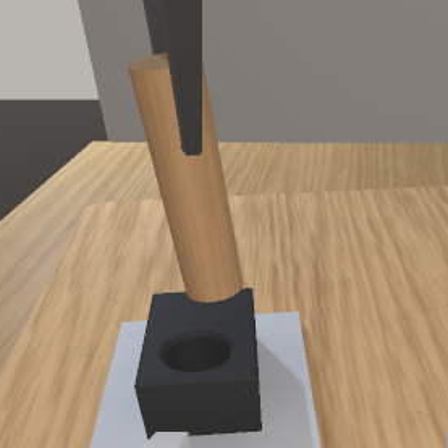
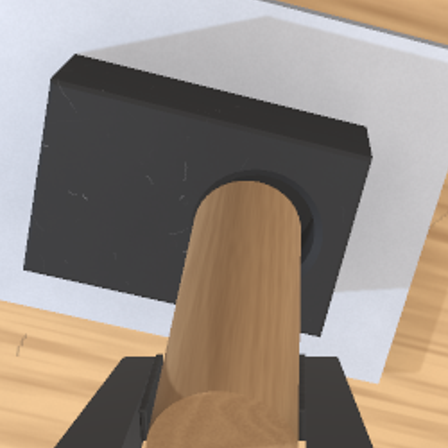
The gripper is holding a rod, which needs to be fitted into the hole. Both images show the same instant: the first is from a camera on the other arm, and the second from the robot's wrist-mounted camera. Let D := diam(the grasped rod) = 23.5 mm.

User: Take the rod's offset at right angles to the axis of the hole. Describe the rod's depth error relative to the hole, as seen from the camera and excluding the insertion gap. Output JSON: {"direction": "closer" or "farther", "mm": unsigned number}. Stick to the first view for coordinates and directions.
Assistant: {"direction": "farther", "mm": 2.2}
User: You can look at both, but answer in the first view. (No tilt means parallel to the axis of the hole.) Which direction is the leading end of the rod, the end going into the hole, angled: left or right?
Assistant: right
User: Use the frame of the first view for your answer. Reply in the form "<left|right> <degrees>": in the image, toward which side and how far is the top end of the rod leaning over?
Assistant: left 5
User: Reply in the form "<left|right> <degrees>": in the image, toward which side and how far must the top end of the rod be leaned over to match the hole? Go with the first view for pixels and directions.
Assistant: right 5
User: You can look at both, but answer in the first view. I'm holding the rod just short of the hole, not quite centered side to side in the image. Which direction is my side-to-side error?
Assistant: Rightward.
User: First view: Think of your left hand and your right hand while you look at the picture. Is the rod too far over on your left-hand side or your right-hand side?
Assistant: It's too far over on the right-hand side.
